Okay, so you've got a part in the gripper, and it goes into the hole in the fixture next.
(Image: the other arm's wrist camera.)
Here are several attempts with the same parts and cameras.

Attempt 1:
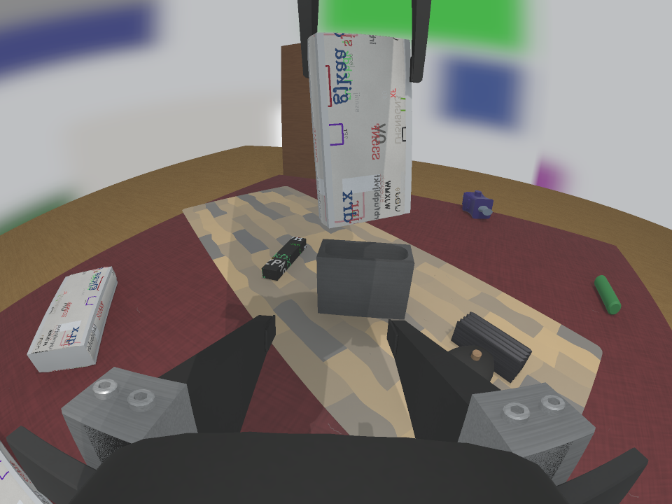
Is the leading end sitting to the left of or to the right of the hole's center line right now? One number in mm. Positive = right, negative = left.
-3
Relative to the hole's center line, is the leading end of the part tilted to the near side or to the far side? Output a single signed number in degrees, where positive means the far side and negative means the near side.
0
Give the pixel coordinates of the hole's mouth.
(366, 250)
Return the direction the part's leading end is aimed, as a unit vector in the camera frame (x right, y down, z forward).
[0.05, 0.88, 0.47]

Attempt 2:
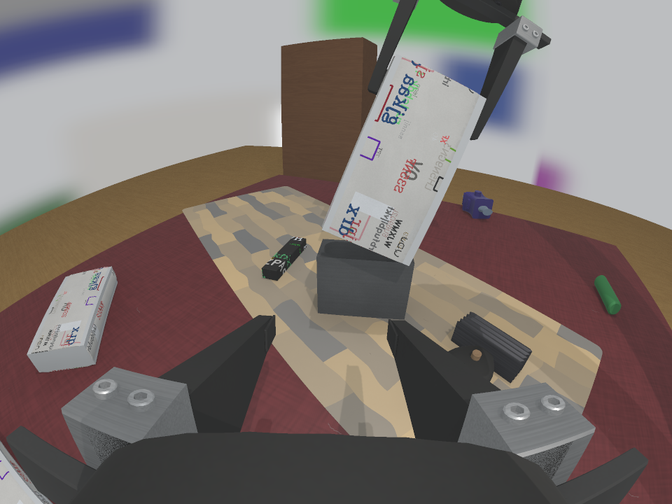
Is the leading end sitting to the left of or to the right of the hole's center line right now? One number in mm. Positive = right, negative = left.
-1
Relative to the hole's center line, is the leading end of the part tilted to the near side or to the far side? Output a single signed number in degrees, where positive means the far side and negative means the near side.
-9
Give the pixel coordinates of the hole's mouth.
(366, 250)
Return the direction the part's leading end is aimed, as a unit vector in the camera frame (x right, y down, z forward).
[-0.37, 0.86, 0.34]

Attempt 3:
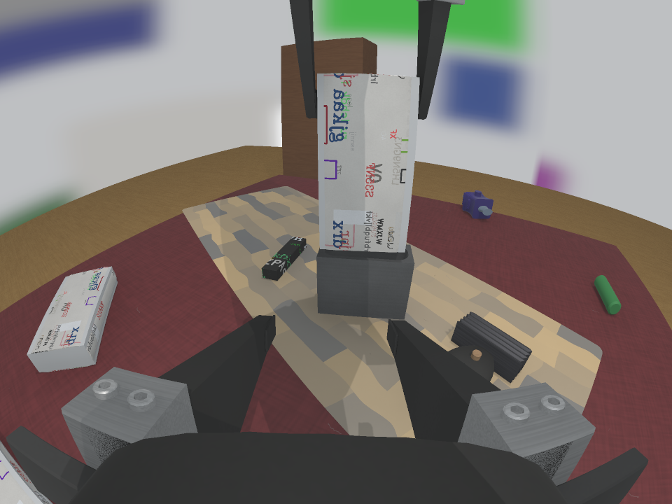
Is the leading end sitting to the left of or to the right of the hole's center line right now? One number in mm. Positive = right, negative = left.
-4
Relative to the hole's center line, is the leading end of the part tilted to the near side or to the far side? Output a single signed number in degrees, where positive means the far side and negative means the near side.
+1
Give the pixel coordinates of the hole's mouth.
(366, 250)
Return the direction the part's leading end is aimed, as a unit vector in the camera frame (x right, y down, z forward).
[0.00, 0.87, 0.49]

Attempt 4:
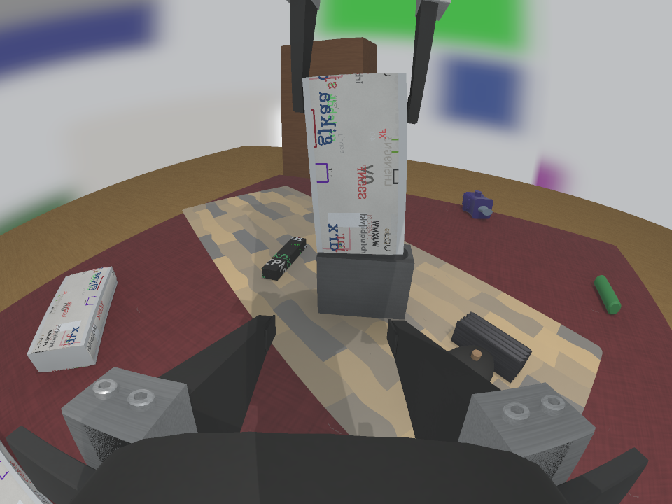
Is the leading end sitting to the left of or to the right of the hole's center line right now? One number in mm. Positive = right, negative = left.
-5
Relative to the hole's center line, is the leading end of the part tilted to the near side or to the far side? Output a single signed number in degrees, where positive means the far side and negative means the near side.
+1
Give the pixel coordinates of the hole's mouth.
(366, 250)
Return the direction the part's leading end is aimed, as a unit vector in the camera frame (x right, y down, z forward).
[0.06, 0.87, 0.48]
